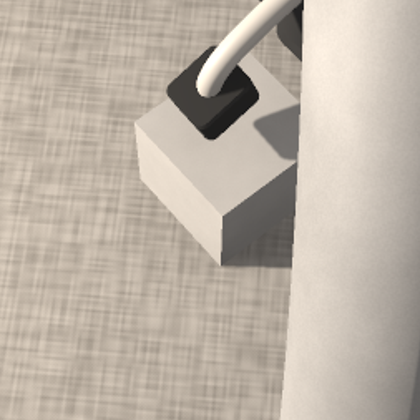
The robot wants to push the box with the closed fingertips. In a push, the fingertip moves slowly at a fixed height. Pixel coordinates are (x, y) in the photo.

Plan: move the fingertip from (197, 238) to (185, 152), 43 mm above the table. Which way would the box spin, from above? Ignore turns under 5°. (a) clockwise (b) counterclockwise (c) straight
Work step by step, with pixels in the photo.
In the photo, it goes mostly up.
The center of mass is at (231, 157). Projected to the push's height, it's at (232, 149).
The push's line passes left of the center of mass.
Pushing up, left of the center of mass, turns it clockwise.
Answer: a
